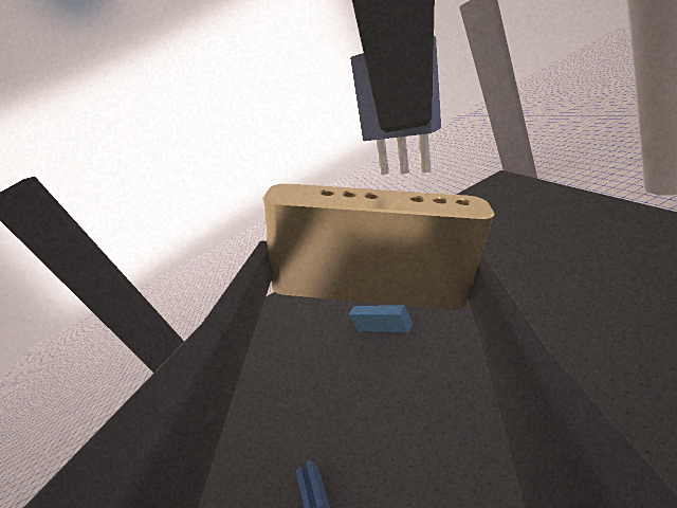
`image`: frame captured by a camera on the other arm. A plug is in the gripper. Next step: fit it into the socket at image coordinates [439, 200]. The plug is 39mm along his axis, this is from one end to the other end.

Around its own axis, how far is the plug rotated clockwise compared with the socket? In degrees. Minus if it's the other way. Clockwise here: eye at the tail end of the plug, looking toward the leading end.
28

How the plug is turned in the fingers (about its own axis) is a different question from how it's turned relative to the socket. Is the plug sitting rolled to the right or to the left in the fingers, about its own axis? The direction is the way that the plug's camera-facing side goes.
left

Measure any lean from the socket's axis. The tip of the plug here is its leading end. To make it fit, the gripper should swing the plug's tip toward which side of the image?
Left

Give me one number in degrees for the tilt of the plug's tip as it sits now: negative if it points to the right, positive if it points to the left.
-14°

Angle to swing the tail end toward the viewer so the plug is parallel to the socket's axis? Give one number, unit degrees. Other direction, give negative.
6

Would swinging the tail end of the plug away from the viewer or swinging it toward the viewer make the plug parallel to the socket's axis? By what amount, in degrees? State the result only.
6° toward

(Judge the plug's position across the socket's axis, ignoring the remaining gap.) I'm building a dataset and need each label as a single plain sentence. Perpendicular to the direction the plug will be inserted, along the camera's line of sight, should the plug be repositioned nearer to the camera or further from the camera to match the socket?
It should be repositioned nearer to the camera.

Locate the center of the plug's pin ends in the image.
[404, 172]

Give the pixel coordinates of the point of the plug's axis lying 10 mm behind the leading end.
[401, 143]

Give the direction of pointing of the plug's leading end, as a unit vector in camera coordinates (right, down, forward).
[0.18, 0.90, 0.40]

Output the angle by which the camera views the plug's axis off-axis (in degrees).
78

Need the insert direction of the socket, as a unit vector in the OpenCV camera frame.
[-0.03, 0.83, 0.56]

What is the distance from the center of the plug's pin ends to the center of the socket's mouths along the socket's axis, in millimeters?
7.7

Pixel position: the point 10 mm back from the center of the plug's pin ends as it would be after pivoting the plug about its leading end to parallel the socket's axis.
[408, 144]

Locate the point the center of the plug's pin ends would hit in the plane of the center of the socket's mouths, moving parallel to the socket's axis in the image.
[401, 192]
